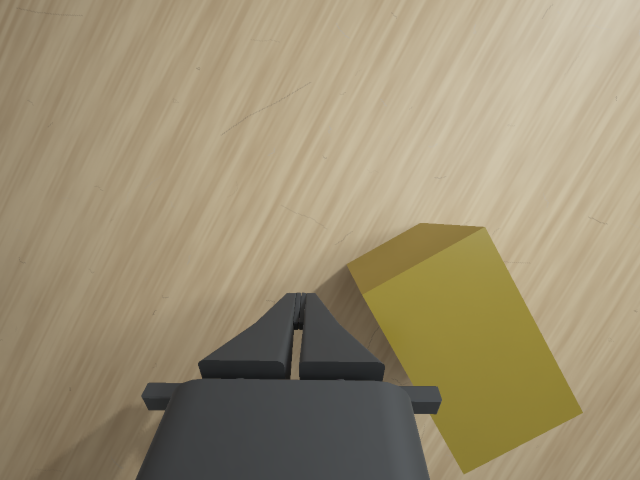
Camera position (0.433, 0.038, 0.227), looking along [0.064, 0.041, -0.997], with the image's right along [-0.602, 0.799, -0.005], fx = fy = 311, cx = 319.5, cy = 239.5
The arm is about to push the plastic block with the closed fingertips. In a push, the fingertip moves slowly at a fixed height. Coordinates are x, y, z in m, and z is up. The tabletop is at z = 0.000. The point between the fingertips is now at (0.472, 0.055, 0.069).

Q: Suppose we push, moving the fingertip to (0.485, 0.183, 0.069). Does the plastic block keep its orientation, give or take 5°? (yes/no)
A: no

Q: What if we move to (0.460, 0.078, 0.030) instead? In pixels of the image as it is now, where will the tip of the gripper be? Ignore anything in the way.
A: (345, 286)

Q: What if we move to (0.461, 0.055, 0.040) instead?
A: (315, 269)

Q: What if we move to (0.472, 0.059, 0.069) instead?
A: (307, 300)

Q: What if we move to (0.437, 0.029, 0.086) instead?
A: (299, 212)

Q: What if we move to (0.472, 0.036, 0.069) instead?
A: (272, 274)

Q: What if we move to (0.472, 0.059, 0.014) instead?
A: (311, 279)

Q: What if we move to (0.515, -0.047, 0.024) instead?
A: (144, 237)
